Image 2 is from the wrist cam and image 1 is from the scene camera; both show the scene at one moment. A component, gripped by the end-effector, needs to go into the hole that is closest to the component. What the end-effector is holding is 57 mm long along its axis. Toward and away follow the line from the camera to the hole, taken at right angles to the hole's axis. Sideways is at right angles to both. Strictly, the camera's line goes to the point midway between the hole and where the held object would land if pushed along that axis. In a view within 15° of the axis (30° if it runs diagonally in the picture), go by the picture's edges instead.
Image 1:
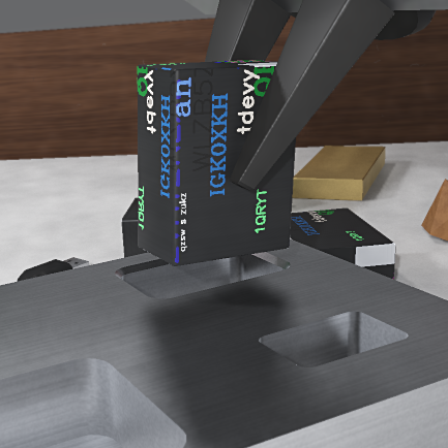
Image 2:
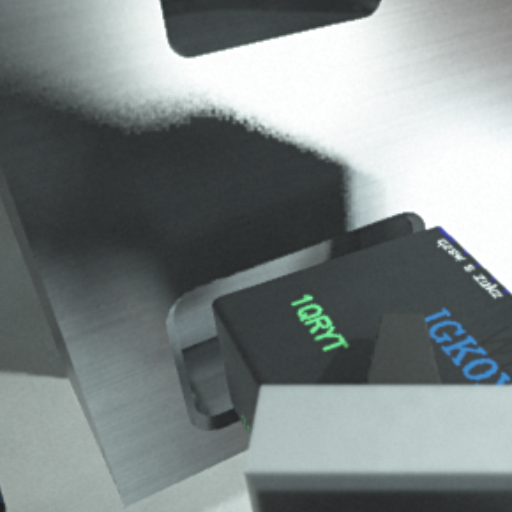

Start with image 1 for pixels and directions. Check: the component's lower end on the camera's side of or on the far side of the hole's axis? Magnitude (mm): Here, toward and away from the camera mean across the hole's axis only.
Camera's side, 8 mm
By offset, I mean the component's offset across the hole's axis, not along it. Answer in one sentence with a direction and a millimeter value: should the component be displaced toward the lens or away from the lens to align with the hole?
It should be displaced 8 mm away from the lens.
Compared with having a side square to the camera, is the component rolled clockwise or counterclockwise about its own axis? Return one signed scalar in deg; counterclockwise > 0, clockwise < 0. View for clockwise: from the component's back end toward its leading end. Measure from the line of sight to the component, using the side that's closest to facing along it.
32
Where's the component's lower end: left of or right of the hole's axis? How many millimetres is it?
Right, 4 mm
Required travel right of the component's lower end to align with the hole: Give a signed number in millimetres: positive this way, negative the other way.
-4
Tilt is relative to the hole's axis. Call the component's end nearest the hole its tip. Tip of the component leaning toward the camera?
Yes
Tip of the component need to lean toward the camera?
No
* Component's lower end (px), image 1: [213, 247]
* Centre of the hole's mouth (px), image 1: [201, 268]
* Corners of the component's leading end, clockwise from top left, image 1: [136, 246], [247, 230], [291, 248], [173, 267]
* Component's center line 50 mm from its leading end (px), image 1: [217, 89]
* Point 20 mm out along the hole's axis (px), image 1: [199, 211]
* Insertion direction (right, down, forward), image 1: [0.07, 0.93, 0.36]
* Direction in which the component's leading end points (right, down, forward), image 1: [0.01, 0.94, 0.34]
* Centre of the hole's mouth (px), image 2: [311, 321]
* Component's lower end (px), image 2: [337, 313]
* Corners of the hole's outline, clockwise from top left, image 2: [173, 305], [418, 214], [417, 333], [202, 429]
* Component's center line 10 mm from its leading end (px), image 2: [362, 347]
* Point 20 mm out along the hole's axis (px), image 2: [364, 384]
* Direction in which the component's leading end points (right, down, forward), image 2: [-0.49, -0.54, 0.69]
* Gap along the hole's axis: 10 mm
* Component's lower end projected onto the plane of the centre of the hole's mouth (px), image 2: [310, 283]
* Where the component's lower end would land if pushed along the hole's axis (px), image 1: [214, 276]
